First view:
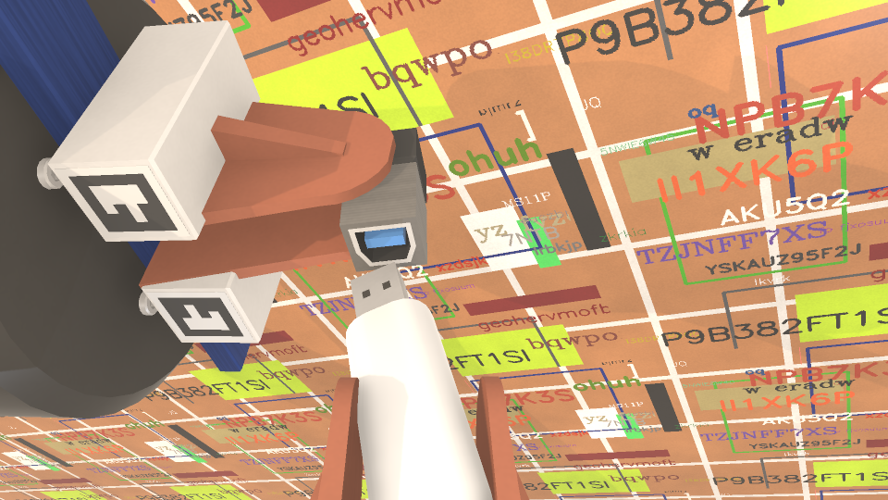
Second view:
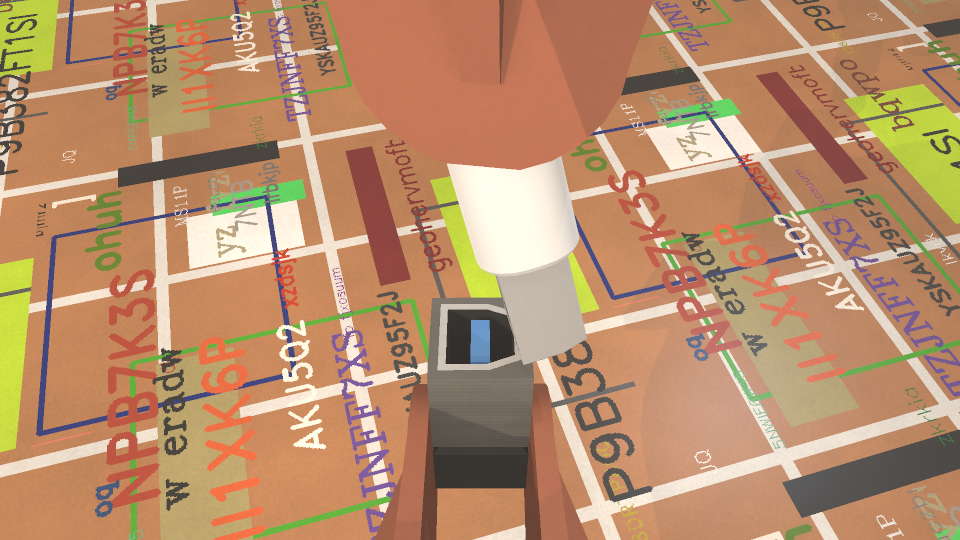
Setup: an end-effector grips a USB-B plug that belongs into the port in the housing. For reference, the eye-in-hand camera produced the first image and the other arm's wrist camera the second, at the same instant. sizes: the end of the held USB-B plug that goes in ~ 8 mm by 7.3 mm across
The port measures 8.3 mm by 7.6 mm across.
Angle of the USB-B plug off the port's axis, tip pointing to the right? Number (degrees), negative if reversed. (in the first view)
-9.1
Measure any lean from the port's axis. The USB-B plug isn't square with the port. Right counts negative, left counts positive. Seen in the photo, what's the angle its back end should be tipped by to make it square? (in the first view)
9.1°
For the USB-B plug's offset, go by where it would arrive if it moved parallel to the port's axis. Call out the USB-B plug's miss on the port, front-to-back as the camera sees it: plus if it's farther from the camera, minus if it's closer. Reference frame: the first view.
+7.8 mm
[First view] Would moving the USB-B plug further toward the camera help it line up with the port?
Yes
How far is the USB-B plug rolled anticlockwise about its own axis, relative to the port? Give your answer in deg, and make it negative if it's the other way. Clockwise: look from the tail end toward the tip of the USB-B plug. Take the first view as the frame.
10.0
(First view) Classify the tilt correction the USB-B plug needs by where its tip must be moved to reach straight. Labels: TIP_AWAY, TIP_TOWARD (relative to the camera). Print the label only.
TIP_TOWARD
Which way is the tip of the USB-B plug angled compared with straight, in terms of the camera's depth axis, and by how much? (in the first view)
Away from the camera, 17.5°
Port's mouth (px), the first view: [384, 245]
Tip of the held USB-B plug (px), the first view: [380, 286]
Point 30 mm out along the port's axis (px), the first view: [377, 411]
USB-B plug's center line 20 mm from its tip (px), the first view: [398, 363]
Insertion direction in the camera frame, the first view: [-0.02, -0.74, 0.67]
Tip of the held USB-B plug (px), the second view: [548, 336]
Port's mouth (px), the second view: [480, 335]
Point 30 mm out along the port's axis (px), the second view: [479, 101]
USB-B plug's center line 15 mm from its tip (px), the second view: [517, 215]
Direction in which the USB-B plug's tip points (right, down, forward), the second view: [0.25, 0.84, 0.48]
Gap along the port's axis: 2.3 mm
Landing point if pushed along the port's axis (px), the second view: [547, 350]
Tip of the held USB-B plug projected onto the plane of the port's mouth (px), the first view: [381, 275]
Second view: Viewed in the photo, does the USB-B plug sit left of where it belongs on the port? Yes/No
No
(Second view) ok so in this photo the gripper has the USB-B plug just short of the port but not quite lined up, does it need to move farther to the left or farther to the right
farther to the left
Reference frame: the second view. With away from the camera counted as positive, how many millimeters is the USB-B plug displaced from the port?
-1.7 mm
